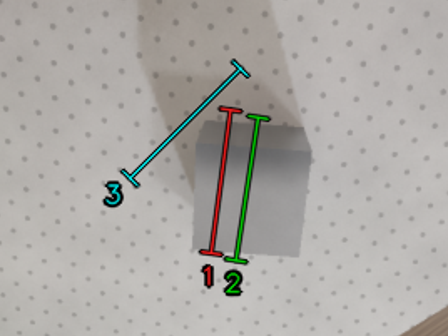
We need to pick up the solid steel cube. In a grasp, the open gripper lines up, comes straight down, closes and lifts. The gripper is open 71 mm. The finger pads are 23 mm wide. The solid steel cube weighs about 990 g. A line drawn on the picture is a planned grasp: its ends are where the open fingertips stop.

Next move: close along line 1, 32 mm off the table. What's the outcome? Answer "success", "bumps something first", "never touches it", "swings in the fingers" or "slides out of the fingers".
success
